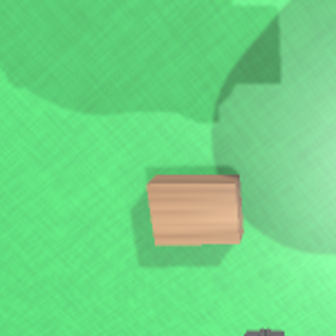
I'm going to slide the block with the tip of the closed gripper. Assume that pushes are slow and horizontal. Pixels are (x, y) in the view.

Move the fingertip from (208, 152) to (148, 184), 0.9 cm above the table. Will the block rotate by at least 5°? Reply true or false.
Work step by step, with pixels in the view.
In the view, it goes mostly left.
The center of mass is at (197, 209).
The push's line passes above the center of mass.
Pushing left, above the center of mass, turns it counterclockwise.
Answer: true
